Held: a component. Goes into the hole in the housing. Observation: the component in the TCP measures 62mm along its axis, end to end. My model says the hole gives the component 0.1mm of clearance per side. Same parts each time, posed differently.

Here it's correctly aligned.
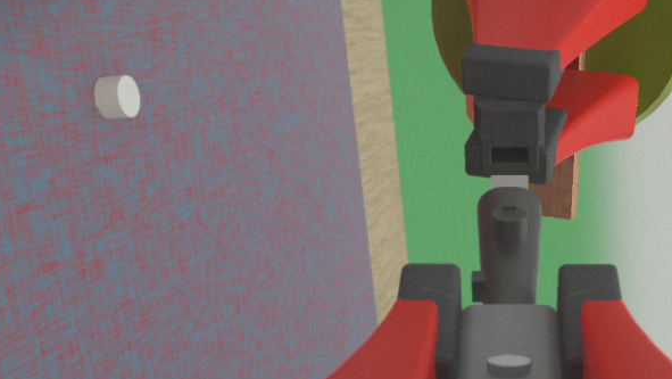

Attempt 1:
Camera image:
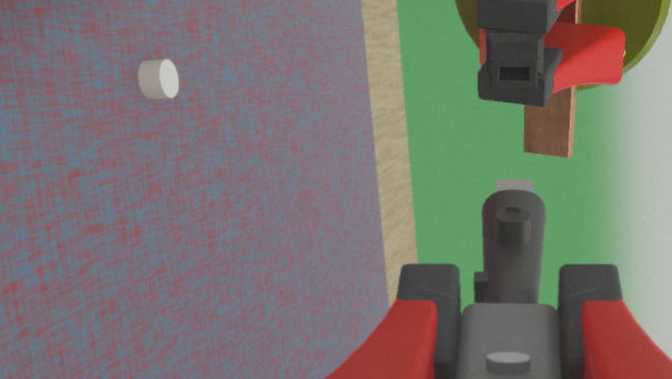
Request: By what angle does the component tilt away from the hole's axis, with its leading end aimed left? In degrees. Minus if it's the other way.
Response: 0

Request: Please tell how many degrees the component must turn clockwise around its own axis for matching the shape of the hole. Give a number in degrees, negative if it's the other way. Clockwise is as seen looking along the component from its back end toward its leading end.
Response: 0

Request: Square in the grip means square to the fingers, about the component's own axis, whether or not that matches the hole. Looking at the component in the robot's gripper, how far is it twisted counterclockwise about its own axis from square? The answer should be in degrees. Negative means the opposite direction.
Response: 0

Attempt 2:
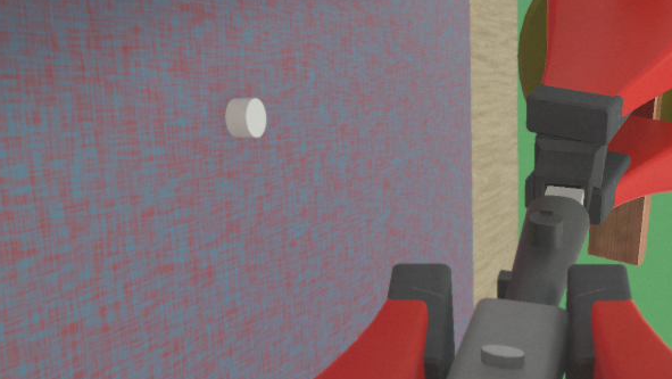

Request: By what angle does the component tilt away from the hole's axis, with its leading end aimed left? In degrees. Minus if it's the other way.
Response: -2

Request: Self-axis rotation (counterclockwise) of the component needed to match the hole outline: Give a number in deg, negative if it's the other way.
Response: 0

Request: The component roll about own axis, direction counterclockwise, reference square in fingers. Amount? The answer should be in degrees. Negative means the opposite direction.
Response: 0

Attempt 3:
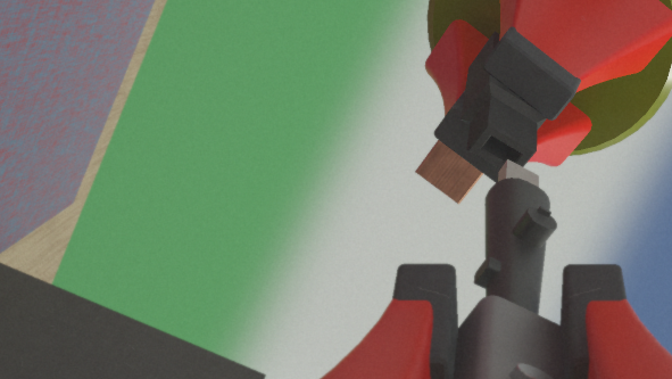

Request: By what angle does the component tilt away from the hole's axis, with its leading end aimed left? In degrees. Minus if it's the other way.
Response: 0

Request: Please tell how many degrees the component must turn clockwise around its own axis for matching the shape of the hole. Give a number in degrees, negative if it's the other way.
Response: +3

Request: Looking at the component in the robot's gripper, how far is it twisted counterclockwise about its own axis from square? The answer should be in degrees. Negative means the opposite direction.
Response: -31

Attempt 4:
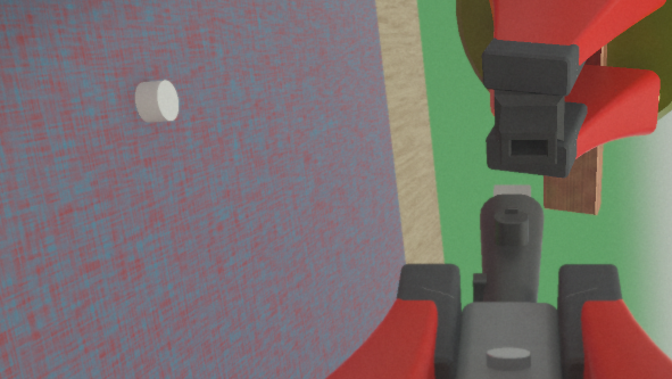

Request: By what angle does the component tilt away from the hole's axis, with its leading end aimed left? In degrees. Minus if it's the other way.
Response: +1

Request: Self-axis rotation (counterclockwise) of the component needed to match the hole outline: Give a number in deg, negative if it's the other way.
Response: +2

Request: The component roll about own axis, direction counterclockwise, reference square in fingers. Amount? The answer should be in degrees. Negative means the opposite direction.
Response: 0

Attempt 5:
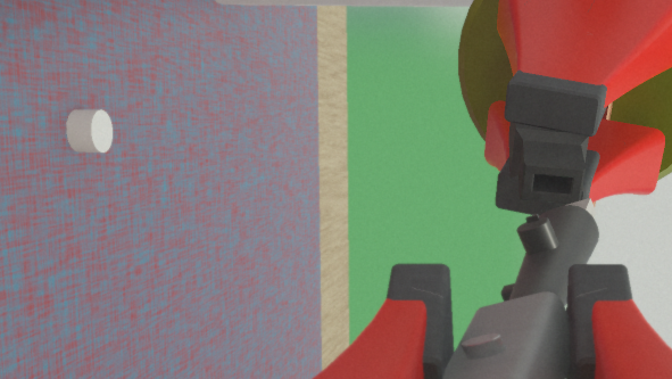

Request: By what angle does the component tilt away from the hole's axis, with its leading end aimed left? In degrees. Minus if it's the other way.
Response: -14

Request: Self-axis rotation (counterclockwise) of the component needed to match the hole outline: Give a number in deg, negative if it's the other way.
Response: -29

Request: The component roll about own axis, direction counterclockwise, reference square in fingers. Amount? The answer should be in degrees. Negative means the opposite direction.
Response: +23

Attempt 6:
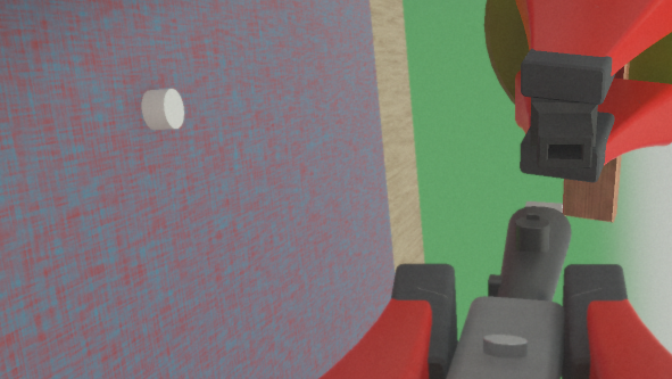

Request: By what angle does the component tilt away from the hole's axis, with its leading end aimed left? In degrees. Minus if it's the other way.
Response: -6

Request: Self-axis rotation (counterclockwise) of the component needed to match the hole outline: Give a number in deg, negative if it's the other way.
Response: 0

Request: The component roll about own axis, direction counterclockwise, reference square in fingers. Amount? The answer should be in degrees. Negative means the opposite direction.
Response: -1

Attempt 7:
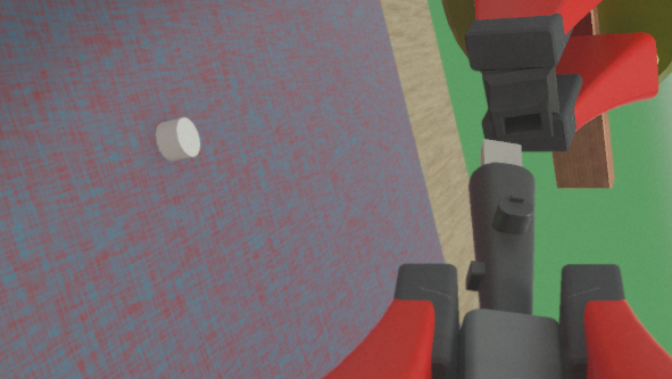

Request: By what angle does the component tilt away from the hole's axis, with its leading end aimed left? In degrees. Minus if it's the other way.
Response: +2

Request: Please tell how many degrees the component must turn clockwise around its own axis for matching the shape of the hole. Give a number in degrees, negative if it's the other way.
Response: -22

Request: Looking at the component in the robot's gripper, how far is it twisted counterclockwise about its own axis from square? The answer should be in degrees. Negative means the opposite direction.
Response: -13
